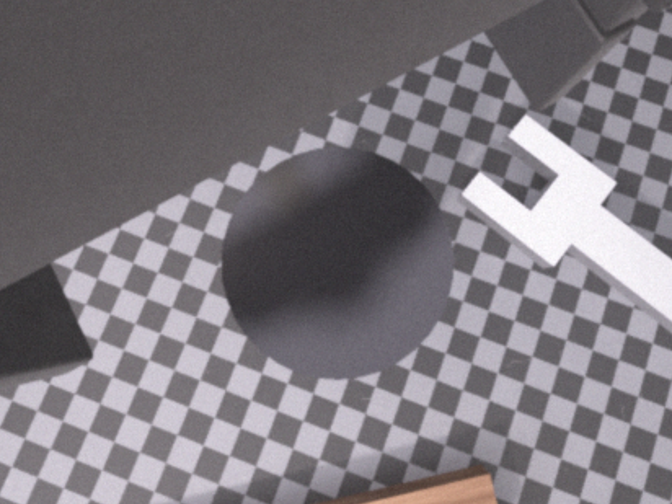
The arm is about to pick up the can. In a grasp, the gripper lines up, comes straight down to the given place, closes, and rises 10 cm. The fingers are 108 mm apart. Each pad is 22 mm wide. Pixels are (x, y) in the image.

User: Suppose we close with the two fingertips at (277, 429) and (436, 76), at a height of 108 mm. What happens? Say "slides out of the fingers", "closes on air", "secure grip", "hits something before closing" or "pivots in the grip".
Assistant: secure grip
